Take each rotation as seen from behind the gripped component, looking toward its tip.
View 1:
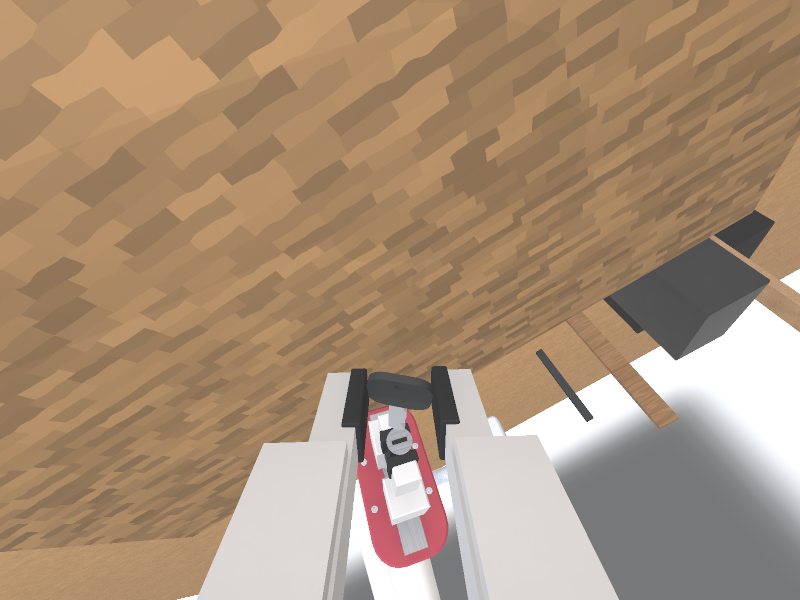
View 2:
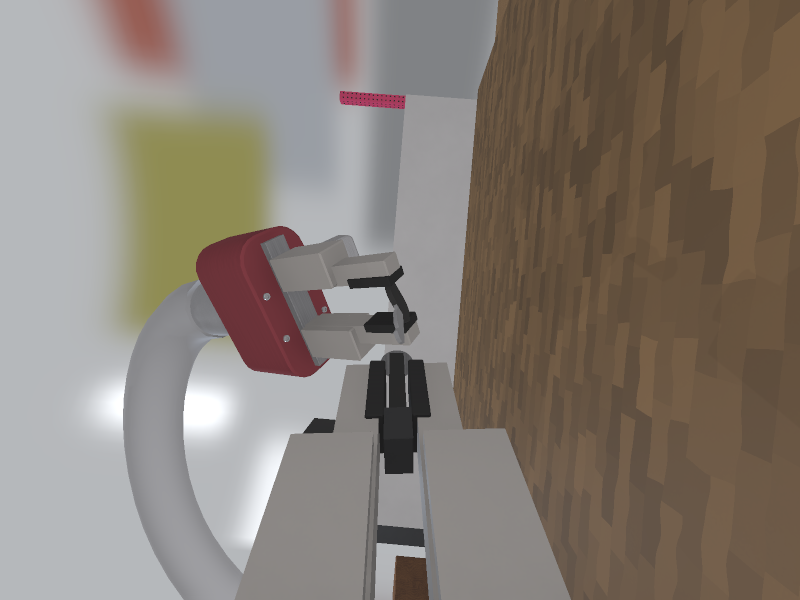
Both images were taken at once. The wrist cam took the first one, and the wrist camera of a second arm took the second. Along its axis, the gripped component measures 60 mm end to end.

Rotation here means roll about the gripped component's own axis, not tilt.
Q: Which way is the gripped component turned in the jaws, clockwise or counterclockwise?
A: clockwise
